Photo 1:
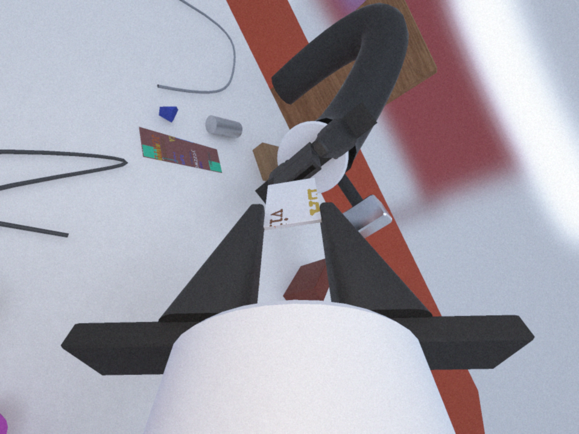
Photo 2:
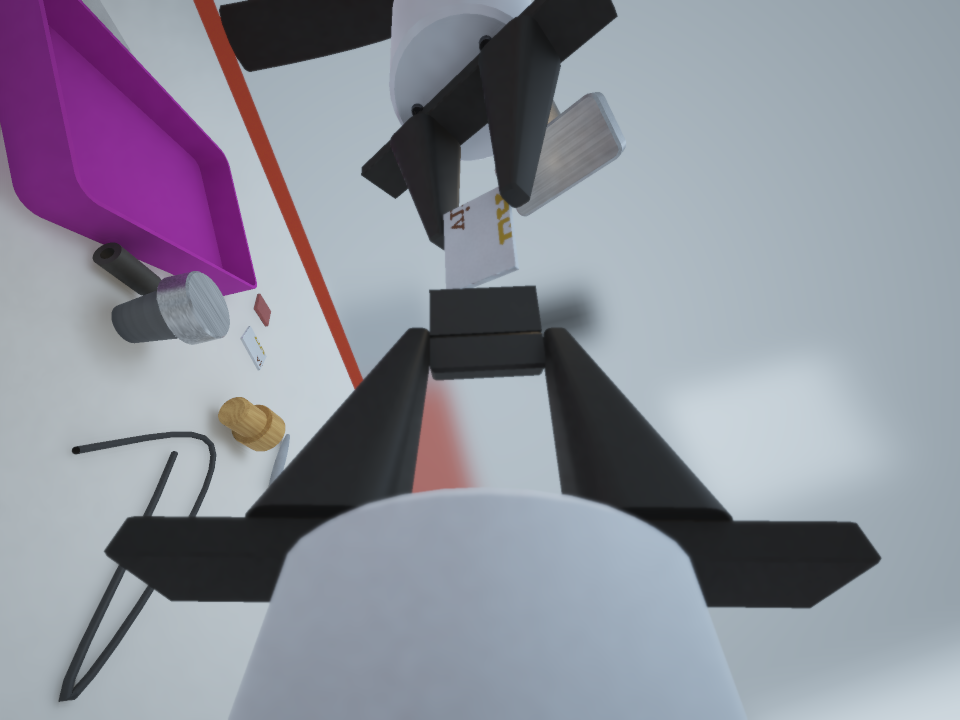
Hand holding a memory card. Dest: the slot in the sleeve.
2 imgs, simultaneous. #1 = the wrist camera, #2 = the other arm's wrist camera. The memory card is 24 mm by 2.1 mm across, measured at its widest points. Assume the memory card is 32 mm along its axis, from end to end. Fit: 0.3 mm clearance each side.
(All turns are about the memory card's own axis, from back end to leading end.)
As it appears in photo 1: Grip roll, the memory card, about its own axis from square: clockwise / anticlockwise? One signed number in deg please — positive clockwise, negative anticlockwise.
-9

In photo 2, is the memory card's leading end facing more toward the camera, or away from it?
toward
